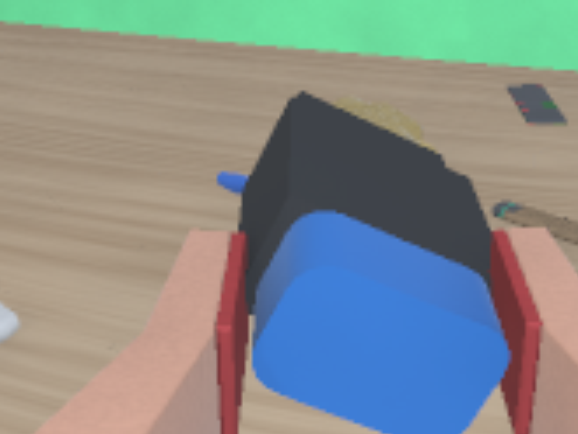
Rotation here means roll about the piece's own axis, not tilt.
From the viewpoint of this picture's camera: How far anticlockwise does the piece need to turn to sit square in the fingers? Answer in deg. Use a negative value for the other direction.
26
